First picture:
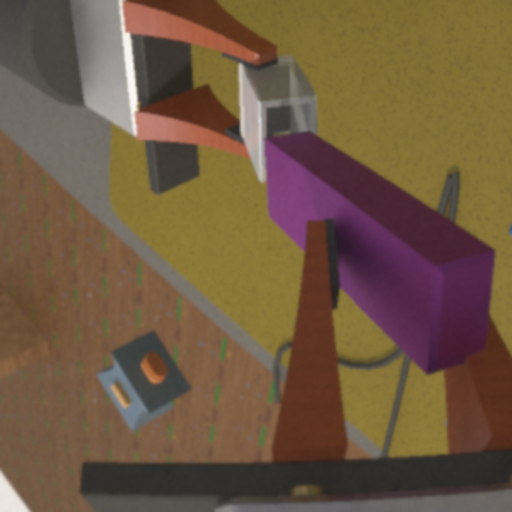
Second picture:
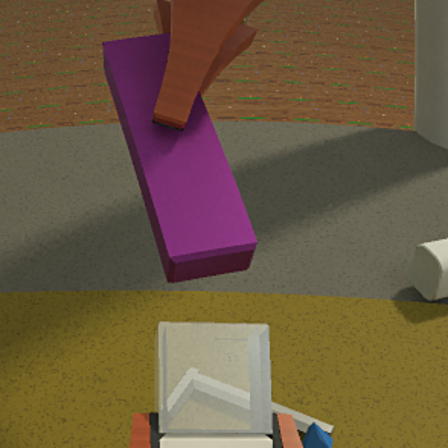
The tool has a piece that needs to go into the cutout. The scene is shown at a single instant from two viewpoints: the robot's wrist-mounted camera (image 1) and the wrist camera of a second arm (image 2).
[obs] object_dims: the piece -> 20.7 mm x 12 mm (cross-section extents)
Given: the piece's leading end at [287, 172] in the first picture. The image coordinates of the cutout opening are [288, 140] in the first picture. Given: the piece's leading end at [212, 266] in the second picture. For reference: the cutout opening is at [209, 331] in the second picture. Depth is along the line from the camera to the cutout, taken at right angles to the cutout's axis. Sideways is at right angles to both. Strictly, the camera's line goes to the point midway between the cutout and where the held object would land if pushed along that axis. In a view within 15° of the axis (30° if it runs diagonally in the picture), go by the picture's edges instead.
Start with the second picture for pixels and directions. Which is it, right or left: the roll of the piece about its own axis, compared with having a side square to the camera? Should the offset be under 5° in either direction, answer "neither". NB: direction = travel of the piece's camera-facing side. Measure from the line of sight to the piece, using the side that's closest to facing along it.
Right
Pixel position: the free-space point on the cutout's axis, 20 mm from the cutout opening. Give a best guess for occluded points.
[206, 252]
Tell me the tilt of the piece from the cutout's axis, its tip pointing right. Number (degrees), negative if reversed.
13
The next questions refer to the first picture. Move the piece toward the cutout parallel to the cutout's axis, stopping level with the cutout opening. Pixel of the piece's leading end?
[274, 144]
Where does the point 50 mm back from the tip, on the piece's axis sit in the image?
[384, 250]
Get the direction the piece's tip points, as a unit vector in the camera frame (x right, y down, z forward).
[-0.35, -0.40, 0.85]
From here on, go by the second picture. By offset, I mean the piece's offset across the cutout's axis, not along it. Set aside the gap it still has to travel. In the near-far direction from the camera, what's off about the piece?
It's too near the camera.
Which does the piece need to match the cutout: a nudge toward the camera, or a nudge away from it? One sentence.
It needs a nudge away from the camera.
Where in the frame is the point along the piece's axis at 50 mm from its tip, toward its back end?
[160, 112]
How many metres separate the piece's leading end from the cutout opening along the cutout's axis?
0.0147 m
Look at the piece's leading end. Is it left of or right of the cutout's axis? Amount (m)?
Right, 0.0014 m
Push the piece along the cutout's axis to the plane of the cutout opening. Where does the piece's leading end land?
[214, 327]
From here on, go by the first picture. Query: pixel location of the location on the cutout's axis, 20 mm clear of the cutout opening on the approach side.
[308, 178]
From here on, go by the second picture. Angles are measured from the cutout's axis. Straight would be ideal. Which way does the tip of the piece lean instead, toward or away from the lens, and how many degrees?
Toward the lens, 7°
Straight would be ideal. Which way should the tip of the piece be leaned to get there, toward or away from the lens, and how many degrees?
Away from the lens, 7°
